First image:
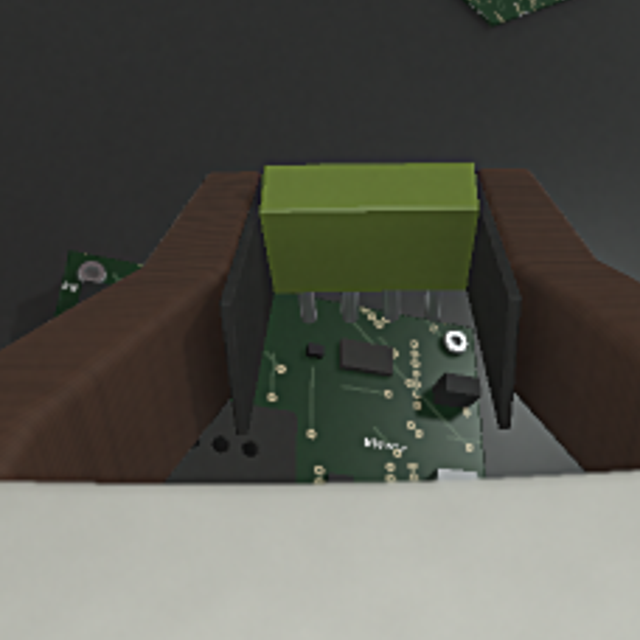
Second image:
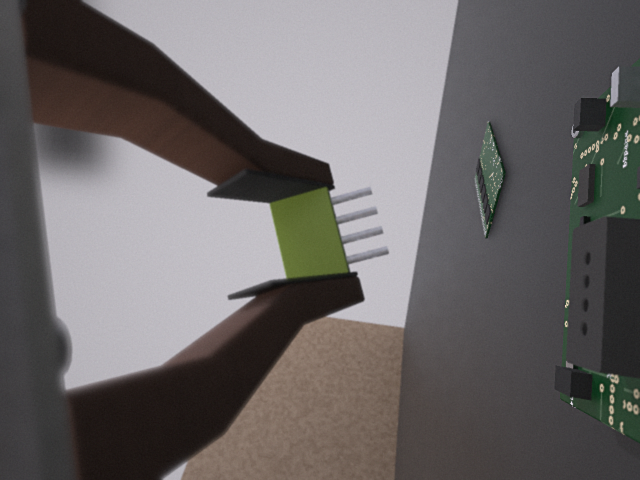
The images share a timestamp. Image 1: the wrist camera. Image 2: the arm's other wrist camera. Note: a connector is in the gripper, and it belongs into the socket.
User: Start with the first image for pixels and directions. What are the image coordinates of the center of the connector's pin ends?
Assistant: (370, 315)

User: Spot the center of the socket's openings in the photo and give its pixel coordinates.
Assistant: (205, 442)

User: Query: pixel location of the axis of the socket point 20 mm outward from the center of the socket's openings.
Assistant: (230, 390)

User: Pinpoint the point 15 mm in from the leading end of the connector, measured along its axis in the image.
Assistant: (369, 244)

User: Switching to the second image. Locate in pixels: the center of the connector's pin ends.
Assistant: (379, 219)

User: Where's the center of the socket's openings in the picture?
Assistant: (585, 293)

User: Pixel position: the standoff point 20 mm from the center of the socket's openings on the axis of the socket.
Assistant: (486, 282)

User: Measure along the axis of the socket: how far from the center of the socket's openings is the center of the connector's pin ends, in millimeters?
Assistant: 45.3 mm

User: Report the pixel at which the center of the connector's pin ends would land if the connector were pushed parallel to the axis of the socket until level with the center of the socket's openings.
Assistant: (587, 238)

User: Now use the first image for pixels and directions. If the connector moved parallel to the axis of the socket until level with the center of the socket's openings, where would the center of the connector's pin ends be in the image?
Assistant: (276, 450)

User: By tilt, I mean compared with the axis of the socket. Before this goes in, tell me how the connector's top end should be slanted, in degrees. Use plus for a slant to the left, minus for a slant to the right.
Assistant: -21°

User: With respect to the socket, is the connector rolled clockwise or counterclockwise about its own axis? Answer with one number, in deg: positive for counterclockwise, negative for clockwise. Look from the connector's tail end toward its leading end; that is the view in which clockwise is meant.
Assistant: 0
